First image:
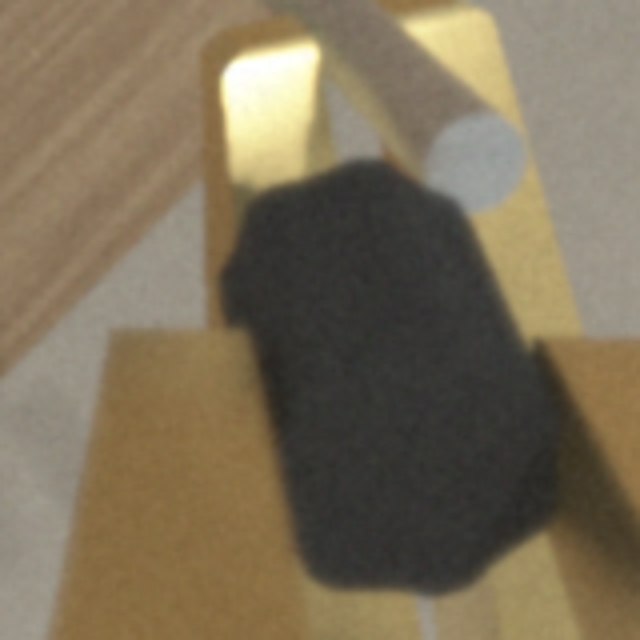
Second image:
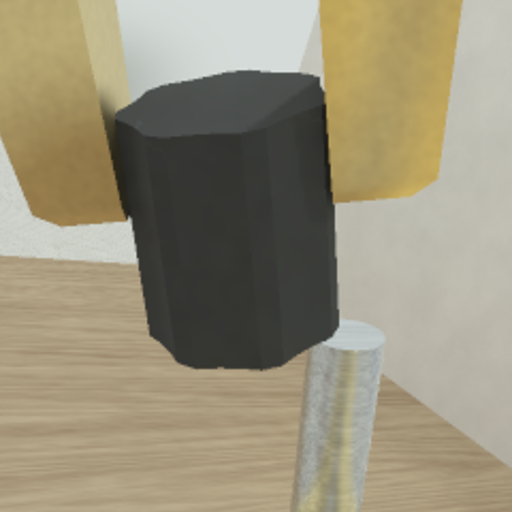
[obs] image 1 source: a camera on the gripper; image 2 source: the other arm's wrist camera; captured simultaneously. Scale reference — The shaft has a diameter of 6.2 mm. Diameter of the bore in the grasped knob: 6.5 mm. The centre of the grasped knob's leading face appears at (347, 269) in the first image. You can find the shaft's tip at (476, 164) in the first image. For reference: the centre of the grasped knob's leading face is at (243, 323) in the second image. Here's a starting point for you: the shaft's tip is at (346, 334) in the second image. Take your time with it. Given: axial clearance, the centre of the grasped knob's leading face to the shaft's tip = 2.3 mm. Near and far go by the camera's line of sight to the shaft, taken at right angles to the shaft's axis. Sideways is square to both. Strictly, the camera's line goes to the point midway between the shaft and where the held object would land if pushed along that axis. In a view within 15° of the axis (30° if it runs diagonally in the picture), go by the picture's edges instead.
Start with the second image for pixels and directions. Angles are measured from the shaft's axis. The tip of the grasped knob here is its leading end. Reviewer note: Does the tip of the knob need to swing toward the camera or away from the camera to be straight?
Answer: The tip needs to swing 7° toward the camera.

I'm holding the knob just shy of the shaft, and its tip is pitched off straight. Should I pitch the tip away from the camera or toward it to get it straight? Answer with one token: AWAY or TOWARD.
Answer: TOWARD

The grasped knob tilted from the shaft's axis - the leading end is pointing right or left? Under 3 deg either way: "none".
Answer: right

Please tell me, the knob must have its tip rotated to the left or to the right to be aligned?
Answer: To the left.

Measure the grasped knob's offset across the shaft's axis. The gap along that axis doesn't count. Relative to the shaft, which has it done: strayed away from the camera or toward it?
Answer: toward

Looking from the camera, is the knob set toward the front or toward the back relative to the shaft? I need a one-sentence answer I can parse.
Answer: It is set toward the front.
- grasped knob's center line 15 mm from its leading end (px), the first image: (401, 444)
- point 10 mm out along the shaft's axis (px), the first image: (551, 239)
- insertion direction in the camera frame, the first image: [-0.17, -0.28, 0.94]
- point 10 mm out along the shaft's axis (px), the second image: (361, 216)
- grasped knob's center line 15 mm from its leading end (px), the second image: (225, 137)
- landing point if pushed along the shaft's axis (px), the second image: (241, 349)
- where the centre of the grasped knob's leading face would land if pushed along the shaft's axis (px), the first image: (334, 251)
